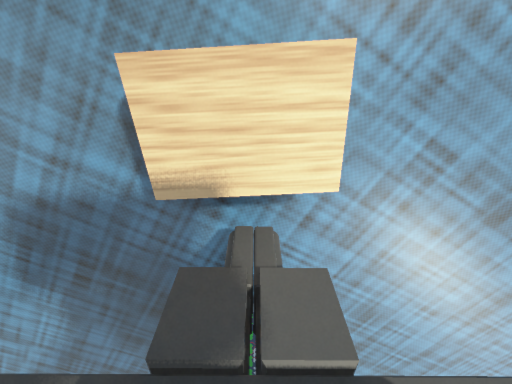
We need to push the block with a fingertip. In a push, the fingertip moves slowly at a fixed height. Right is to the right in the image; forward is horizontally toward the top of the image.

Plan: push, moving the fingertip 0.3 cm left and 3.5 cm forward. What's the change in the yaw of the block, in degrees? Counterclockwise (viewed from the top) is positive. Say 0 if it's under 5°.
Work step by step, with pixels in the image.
The push goes from (253, 249) to (244, 165).
In the image, it goes mostly up.
The center of mass is at (242, 122).
The push's line passes through the center of mass.
Pushing up, through the center of mass, slides it with almost no turn.
Answer: 0
